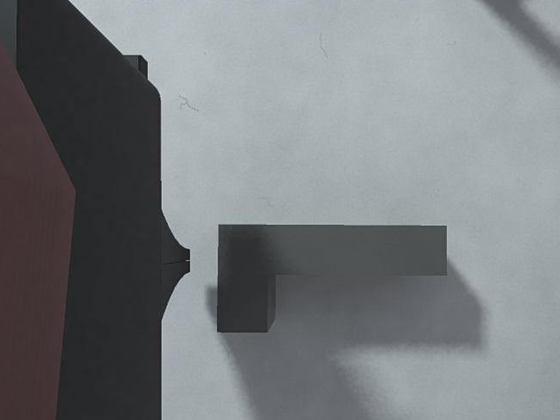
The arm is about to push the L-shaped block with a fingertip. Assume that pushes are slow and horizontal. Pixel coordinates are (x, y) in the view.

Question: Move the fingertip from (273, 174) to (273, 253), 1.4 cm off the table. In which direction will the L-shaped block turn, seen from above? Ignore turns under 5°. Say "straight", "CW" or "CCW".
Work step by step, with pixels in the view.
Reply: In the view, it goes mostly down.
The center of mass is at (314, 259).
The push's line passes left of the center of mass.
Pushing down, left of the center of mass, turns it counterclockwise.
Answer: CCW
